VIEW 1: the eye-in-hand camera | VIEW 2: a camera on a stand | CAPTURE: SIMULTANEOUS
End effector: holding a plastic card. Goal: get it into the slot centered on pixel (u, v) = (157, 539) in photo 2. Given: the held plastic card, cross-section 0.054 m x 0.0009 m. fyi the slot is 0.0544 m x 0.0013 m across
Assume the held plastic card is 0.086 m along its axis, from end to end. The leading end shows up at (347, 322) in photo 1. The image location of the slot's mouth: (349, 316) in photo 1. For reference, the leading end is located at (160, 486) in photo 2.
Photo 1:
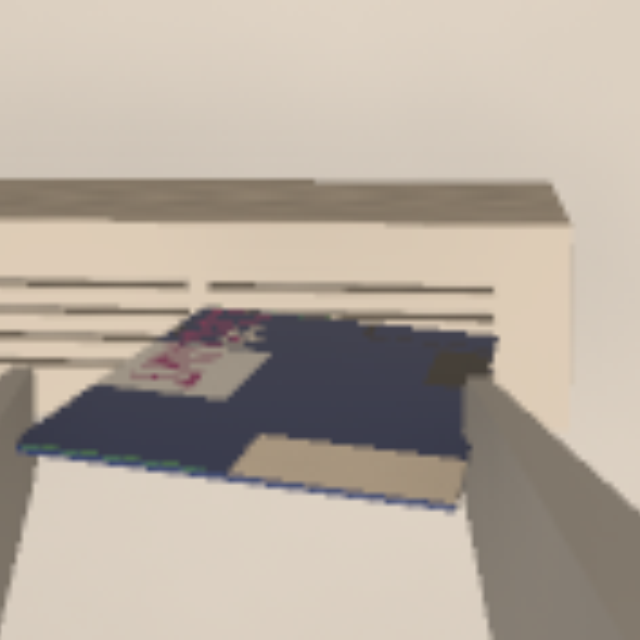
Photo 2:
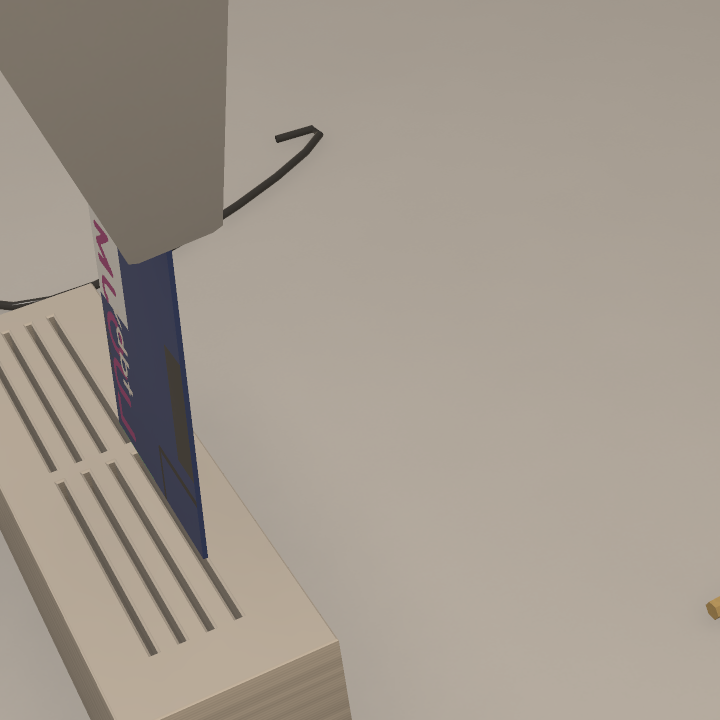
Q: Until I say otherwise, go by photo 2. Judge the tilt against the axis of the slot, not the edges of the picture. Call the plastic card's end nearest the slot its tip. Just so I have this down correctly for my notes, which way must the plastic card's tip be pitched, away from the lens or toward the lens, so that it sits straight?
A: Away

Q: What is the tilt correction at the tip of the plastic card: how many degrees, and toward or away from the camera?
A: 8° away from the camera

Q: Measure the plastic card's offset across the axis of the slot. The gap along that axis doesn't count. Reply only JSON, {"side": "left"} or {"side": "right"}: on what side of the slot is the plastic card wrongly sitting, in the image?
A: {"side": "right"}

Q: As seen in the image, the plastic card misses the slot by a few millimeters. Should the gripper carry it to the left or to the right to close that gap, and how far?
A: To the left, 3 mm

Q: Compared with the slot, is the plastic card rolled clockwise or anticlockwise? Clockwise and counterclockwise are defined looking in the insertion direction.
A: Clockwise

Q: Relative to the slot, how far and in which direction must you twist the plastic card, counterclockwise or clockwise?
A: Twist it 3° counterclockwise.

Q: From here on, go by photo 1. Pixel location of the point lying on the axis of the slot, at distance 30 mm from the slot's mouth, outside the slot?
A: (341, 374)

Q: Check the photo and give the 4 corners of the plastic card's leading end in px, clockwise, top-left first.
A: (212, 306), (489, 334), (489, 339), (211, 311)

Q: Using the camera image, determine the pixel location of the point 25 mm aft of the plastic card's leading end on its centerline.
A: (320, 354)

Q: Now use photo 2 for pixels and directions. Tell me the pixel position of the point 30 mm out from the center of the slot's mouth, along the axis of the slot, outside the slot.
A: (126, 416)

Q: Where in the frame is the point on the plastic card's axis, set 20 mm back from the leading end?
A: (148, 391)

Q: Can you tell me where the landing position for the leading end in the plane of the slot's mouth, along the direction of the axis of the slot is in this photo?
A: (172, 533)

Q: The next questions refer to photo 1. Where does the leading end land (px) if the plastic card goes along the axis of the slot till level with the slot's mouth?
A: (349, 301)
